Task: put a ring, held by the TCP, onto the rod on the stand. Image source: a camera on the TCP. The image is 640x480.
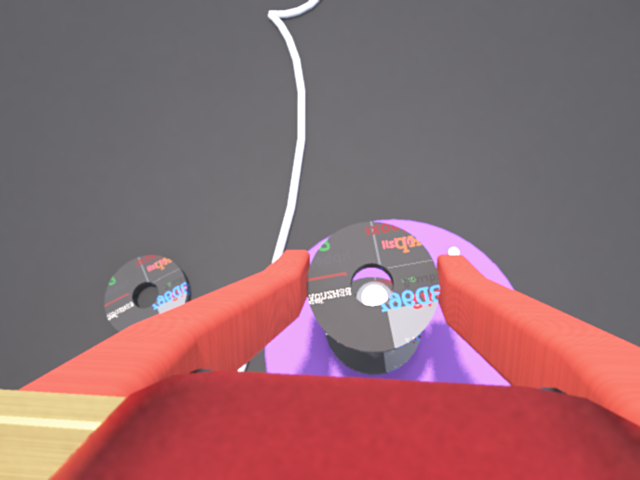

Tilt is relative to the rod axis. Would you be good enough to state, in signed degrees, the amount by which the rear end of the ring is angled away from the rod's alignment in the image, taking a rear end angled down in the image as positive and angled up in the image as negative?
+4°

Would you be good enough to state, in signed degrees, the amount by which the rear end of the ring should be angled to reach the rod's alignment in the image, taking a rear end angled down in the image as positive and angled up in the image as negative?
-4°

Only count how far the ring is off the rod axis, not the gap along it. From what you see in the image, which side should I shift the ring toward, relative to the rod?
The right

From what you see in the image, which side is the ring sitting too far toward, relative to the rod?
The left

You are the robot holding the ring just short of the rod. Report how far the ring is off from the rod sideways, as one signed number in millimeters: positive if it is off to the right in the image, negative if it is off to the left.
-0.8 mm

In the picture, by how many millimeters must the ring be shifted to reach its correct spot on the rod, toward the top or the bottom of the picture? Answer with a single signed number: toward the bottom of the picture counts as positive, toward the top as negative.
+1.4 mm
